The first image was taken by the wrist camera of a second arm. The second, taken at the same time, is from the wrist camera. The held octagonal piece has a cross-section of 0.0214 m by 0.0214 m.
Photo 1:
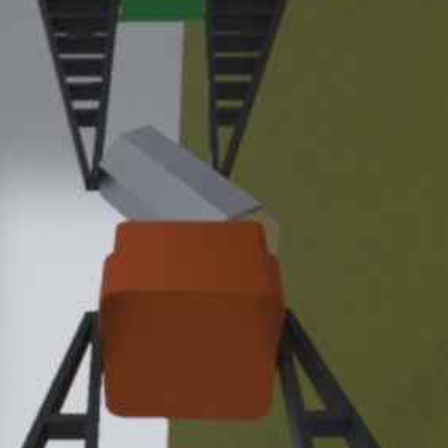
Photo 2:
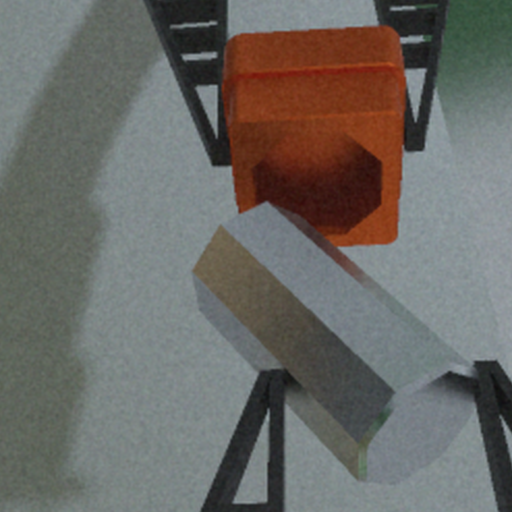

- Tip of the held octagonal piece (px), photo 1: (243, 254)
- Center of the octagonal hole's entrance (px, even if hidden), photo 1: (187, 280)
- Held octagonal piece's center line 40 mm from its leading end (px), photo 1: (144, 175)
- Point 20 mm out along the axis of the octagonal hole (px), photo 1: (186, 225)
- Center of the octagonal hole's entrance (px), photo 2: (317, 187)
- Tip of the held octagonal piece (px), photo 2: (246, 260)
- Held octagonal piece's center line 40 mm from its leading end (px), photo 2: (398, 406)
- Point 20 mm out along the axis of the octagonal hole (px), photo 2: (321, 267)
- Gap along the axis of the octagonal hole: 13.9 mm
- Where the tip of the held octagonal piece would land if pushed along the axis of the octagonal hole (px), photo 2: (248, 206)
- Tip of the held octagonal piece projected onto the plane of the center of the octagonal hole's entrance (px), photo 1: (247, 293)
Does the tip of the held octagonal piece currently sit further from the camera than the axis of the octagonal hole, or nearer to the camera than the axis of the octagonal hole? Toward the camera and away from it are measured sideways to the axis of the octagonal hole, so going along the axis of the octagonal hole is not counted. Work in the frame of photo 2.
Further
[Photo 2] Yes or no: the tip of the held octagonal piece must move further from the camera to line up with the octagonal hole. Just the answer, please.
No
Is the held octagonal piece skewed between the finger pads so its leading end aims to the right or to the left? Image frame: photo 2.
Left
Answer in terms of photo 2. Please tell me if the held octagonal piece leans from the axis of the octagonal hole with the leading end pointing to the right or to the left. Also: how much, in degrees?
Left, 34 degrees
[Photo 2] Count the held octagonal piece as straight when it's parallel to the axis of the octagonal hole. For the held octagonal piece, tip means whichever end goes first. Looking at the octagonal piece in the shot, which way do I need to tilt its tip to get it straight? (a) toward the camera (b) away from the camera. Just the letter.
a
